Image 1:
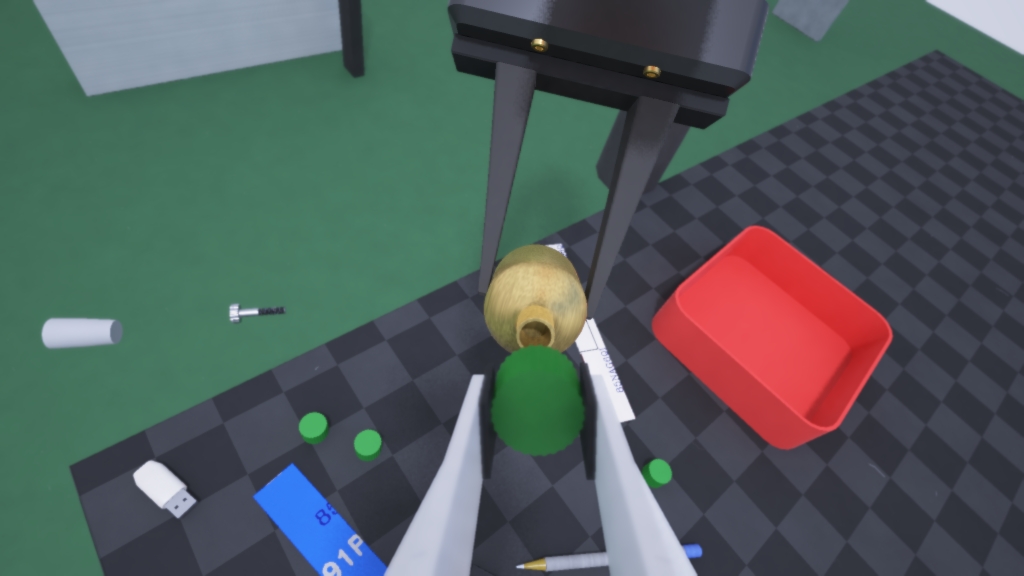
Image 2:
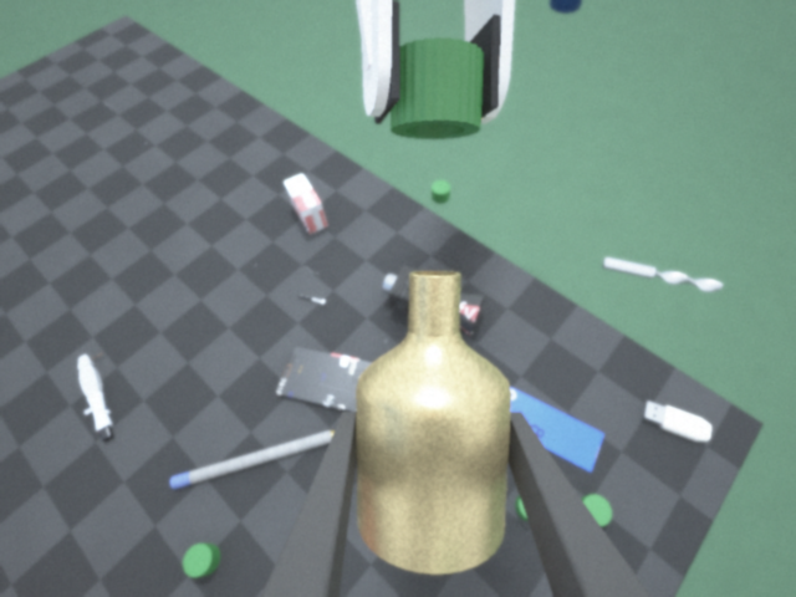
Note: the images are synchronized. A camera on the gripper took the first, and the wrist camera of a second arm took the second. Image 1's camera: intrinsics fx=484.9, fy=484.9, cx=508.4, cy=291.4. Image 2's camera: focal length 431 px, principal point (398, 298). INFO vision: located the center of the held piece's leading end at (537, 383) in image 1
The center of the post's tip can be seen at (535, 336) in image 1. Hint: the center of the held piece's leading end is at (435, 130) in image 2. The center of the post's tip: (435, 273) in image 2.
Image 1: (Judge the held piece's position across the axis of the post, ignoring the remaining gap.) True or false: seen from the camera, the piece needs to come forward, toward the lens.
True
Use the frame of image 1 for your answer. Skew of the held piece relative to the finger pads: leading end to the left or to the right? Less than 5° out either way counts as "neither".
neither
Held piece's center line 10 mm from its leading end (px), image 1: (537, 406)
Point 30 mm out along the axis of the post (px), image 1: (535, 385)
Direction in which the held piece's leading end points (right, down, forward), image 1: [0.05, -0.25, 0.97]
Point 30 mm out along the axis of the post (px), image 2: (438, 116)
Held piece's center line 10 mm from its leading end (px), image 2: (436, 75)
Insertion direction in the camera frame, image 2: [-0.01, 0.99, 0.17]
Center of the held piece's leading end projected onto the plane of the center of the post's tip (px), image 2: (432, 273)
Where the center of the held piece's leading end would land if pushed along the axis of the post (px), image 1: (536, 339)
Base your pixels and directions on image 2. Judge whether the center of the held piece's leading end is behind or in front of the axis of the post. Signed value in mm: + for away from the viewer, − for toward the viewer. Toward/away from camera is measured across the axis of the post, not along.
1
